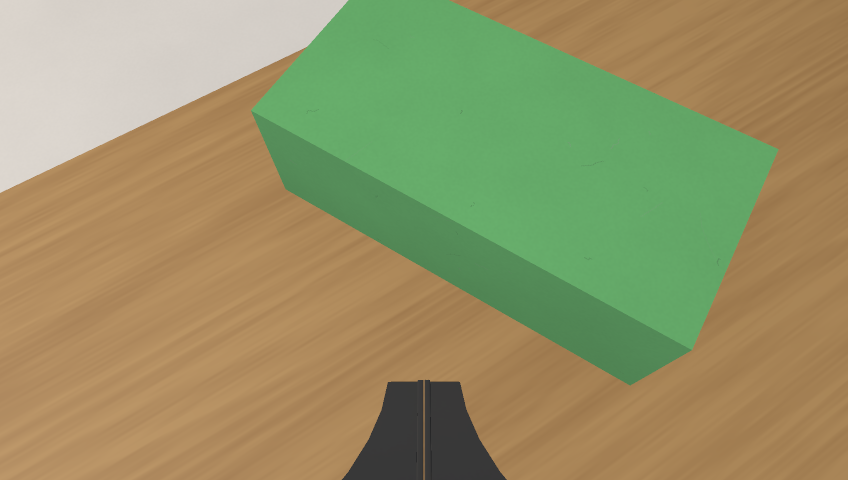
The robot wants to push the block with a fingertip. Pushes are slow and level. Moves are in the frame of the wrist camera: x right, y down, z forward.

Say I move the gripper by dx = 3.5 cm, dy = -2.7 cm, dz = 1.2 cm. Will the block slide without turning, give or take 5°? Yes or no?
No

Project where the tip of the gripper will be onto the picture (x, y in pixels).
[573, 264]

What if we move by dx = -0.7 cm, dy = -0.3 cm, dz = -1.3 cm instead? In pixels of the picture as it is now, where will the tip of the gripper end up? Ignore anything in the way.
[388, 393]

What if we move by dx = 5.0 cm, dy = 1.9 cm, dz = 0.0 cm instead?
[652, 479]
